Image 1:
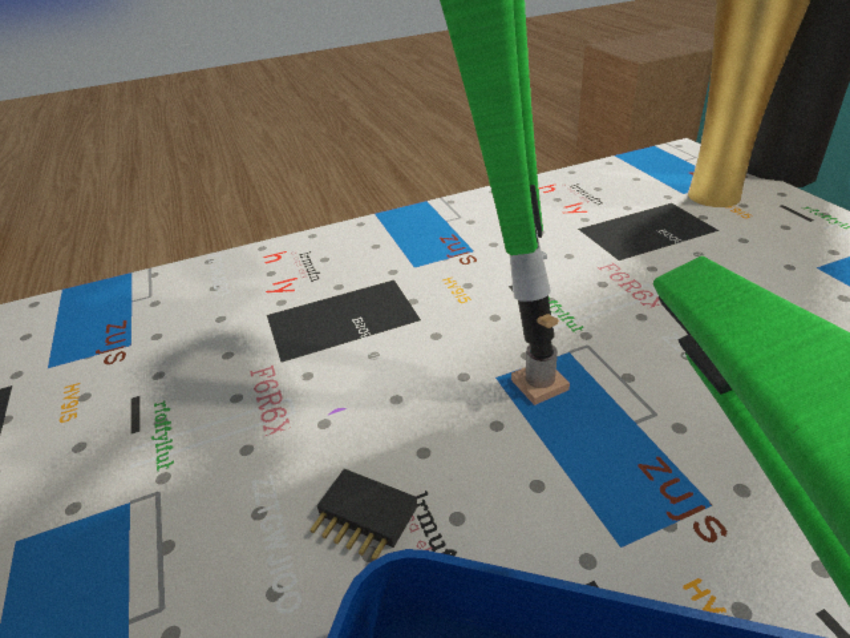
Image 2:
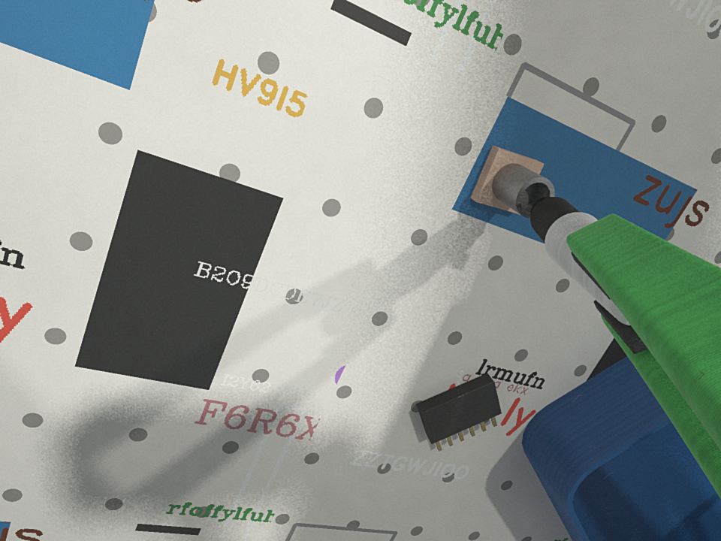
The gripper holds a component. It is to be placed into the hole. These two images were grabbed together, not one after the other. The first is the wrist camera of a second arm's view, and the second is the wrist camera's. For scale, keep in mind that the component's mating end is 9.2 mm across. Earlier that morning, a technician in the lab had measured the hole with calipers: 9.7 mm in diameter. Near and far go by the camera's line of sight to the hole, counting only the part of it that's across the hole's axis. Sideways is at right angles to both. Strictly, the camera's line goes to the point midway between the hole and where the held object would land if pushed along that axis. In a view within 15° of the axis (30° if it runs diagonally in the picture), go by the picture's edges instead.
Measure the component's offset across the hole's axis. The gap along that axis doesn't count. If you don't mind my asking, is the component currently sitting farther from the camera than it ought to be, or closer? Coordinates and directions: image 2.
farther
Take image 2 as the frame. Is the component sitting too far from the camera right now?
Yes
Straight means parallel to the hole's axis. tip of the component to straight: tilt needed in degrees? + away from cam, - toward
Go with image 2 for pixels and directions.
-16°
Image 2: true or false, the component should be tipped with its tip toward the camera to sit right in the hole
true
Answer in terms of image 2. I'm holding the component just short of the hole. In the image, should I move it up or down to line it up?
up
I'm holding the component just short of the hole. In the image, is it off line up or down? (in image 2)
down
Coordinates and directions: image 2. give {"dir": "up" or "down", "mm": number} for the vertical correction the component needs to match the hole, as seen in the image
{"dir": "up", "mm": 2}
